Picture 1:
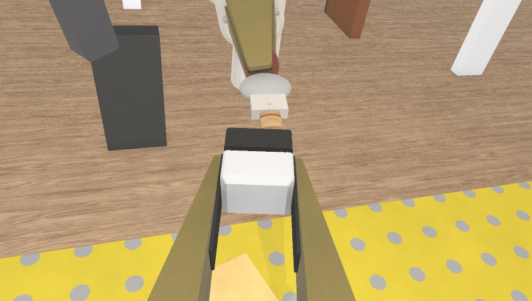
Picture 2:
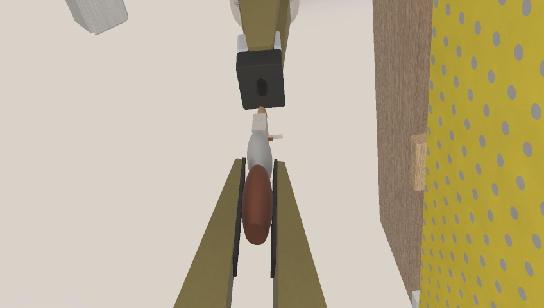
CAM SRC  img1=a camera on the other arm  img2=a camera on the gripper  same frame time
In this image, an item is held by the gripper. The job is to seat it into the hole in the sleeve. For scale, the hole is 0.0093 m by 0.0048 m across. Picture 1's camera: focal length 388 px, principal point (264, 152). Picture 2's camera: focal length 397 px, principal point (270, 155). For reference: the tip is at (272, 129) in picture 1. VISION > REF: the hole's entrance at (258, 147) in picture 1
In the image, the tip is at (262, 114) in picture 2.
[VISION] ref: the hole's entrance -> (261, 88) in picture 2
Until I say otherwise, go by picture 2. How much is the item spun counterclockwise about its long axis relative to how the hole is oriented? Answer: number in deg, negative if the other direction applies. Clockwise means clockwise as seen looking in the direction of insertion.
0
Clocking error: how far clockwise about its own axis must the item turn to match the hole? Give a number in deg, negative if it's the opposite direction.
0
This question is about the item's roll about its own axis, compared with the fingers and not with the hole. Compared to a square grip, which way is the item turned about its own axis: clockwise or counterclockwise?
Counterclockwise
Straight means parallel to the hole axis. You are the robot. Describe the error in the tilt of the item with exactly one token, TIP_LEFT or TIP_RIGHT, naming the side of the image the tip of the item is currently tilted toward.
TIP_RIGHT
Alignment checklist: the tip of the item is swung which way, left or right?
right
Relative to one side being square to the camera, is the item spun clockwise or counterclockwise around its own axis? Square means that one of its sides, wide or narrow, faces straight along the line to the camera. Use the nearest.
Counterclockwise
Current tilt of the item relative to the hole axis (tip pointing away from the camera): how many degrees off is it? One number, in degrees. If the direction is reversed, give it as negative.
+6
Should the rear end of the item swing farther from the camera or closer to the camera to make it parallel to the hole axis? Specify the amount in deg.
6° farther
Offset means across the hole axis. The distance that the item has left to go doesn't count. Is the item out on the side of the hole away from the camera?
Yes
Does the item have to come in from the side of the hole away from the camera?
Yes
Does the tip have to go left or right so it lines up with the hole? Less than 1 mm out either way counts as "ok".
ok
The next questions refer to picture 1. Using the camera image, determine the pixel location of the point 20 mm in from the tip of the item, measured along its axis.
(266, 96)
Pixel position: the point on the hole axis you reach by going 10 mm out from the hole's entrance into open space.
(259, 128)
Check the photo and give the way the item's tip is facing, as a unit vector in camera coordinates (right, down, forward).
[0.10, 0.71, -0.70]
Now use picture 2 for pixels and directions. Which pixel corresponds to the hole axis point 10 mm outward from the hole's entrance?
(262, 105)
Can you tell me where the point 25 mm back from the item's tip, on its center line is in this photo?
(259, 158)
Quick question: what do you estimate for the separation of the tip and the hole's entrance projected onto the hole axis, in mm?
10
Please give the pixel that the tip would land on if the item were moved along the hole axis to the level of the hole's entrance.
(262, 97)
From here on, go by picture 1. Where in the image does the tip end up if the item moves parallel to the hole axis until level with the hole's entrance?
(272, 146)
